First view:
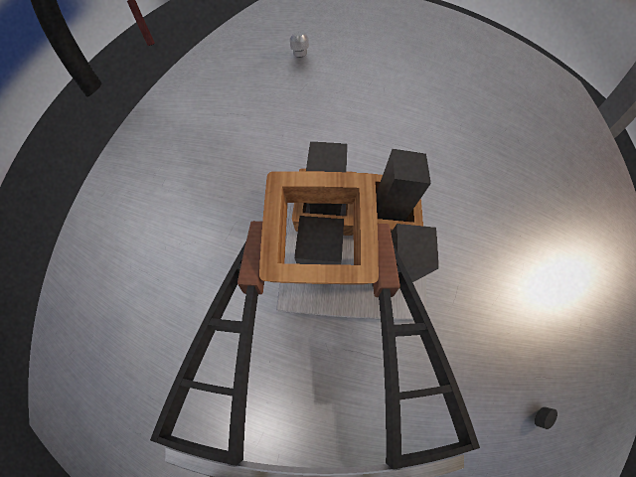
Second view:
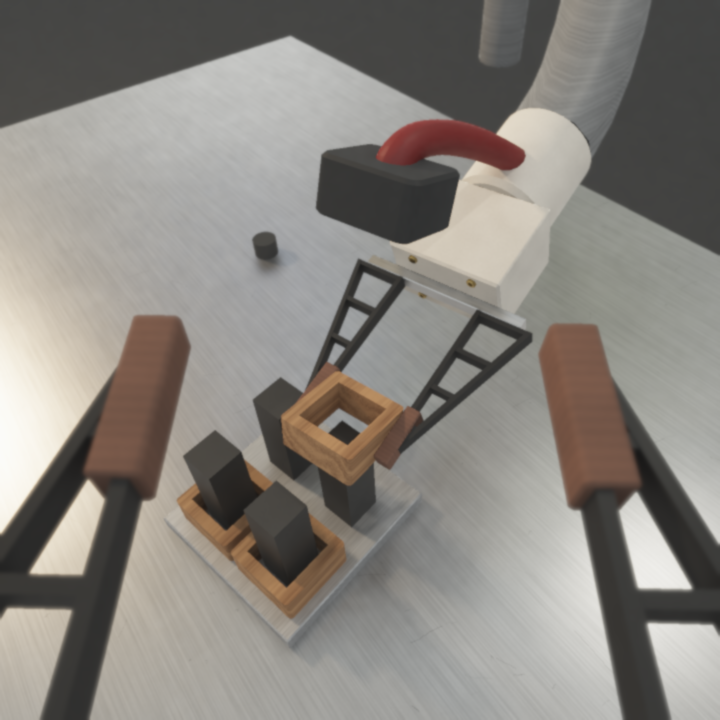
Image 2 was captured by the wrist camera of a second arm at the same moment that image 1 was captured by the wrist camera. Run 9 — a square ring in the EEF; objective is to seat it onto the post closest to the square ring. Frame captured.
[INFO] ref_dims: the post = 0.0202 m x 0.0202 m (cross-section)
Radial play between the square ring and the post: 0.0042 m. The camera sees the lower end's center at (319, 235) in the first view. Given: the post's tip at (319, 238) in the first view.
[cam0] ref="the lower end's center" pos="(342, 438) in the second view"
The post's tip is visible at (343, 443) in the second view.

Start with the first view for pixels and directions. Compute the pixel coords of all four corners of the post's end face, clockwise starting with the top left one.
(299, 215), (344, 218), (341, 262), (294, 258)

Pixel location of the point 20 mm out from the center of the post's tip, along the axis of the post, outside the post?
(319, 219)

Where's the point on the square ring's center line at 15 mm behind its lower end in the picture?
(319, 226)

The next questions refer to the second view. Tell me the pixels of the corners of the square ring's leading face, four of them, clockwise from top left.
(281, 443), (337, 396), (402, 433), (349, 487)

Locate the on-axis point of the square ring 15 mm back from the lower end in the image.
(342, 416)

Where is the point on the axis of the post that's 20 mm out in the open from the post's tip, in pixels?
(340, 419)

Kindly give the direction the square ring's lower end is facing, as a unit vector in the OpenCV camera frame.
[-0.02, 0.76, 0.65]

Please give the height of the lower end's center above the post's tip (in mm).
4 mm

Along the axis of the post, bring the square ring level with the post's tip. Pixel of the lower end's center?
(343, 443)

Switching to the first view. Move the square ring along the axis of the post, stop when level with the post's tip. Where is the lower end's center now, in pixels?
(319, 238)

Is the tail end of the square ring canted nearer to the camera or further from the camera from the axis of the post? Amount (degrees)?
Nearer, 8 deg

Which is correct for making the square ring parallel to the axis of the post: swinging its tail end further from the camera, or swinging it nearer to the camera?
Further

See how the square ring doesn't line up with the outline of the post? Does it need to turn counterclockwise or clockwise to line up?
clockwise

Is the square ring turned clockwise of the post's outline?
No.

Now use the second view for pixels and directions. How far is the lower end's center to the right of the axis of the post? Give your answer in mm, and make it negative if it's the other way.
0
